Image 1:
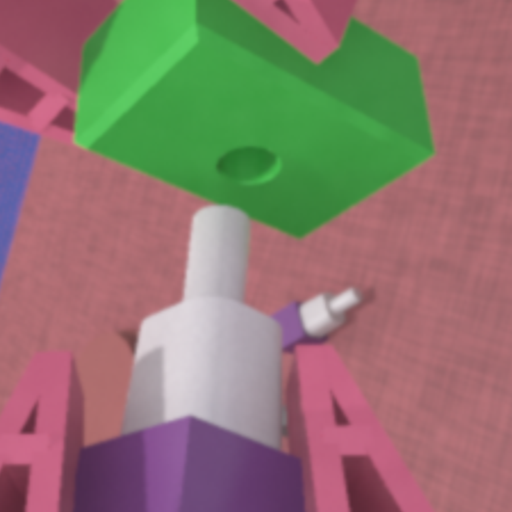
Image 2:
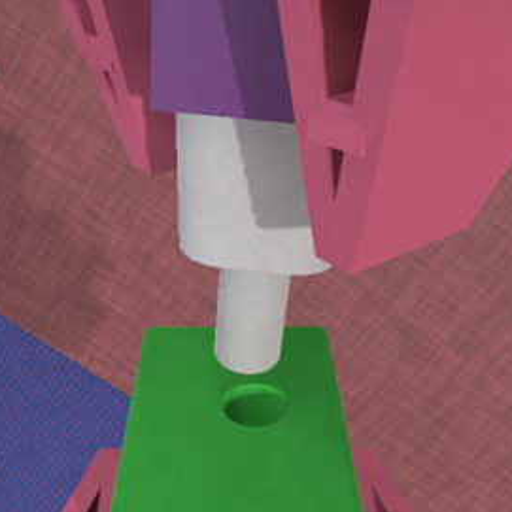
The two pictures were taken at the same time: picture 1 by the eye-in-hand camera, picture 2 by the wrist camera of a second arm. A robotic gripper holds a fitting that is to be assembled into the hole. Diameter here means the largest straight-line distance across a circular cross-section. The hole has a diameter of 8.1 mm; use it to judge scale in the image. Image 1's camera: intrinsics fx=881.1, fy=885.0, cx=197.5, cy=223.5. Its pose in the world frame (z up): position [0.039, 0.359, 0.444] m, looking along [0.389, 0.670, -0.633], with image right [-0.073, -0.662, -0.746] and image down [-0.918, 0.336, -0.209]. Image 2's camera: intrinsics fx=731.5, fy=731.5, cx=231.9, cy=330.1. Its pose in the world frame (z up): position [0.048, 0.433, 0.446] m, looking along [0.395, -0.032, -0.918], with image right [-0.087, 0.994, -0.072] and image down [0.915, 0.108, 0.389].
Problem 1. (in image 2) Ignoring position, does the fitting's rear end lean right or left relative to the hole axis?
right
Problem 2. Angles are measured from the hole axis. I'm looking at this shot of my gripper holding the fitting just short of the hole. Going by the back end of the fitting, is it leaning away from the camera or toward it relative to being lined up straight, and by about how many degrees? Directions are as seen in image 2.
Toward the camera, 4°
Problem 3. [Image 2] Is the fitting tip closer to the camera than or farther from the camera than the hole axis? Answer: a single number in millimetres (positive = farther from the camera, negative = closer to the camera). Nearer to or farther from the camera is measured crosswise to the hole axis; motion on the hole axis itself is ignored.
-5.9
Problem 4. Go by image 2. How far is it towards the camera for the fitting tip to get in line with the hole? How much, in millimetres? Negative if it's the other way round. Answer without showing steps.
-5.9
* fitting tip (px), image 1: [222, 220]
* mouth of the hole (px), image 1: [248, 166]
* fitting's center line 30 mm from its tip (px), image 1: [198, 452]
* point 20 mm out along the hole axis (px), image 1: [253, 293]
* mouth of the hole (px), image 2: [255, 404]
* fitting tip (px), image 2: [246, 353]
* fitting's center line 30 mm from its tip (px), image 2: [274, 89]
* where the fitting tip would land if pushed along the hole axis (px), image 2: [246, 434]
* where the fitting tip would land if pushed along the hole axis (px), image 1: [220, 146]
